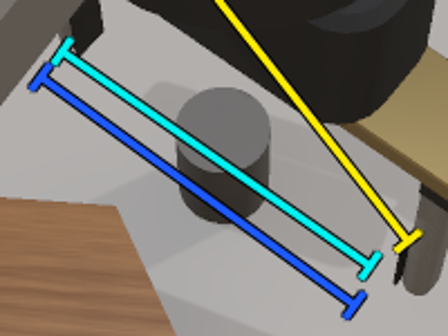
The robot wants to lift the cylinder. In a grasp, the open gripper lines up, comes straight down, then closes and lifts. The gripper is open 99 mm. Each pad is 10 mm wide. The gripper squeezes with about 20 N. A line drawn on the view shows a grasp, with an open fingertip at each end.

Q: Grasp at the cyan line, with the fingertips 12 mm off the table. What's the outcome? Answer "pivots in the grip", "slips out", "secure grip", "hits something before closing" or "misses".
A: secure grip
